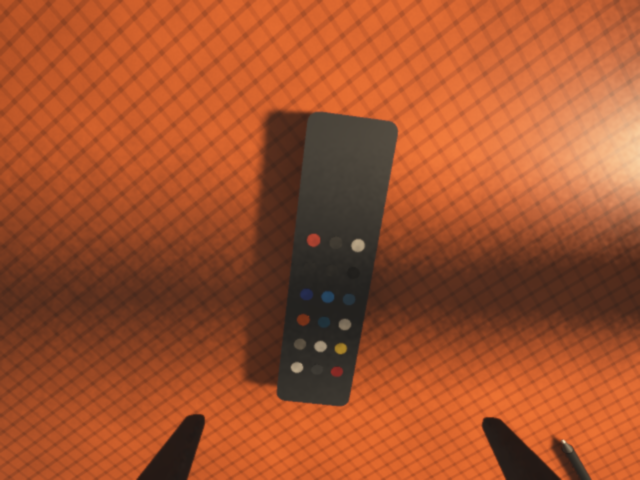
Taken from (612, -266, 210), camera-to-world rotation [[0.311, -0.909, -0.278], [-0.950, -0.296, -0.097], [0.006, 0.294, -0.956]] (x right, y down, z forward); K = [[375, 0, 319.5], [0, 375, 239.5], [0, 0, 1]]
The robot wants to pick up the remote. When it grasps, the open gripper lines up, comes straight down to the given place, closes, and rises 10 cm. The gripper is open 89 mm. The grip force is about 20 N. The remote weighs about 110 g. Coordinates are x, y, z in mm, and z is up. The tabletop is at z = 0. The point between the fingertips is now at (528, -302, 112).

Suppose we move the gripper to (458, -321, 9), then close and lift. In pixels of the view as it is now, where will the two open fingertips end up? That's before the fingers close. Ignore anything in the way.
(255, 391) and (394, 393)

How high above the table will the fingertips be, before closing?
9 mm

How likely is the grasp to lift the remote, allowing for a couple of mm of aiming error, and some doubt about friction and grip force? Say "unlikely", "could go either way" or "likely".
could go either way

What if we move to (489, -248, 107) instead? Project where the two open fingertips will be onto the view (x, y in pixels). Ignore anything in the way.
(31, 457) and (288, 460)

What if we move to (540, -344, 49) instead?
(333, 325) and (517, 327)
